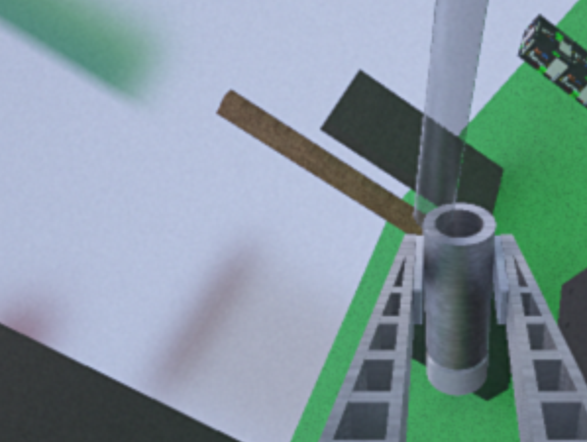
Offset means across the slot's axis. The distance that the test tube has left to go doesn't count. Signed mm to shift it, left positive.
-7.1 mm
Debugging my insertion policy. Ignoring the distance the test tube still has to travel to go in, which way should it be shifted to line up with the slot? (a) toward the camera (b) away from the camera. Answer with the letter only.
b
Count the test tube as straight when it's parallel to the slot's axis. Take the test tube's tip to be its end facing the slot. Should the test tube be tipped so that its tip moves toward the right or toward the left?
Its tip should move toward the right.
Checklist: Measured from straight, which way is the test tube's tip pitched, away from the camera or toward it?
The tip is pitched 8° away from the camera.
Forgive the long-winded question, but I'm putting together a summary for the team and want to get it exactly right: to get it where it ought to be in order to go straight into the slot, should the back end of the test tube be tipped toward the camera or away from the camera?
Away
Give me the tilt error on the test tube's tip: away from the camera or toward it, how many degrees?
Away from the camera, 8°
